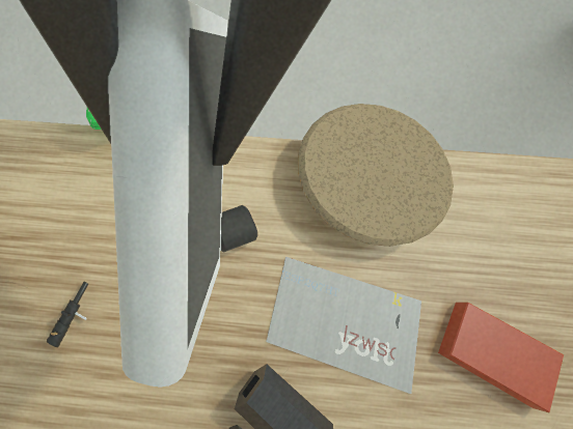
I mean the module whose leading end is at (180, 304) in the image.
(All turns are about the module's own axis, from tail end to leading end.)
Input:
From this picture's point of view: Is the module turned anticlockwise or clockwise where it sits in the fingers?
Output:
clockwise
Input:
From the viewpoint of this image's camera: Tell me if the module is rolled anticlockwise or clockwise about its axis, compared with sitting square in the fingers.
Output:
clockwise
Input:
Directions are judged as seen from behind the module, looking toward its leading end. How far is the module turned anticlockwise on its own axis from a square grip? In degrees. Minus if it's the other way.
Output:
-16
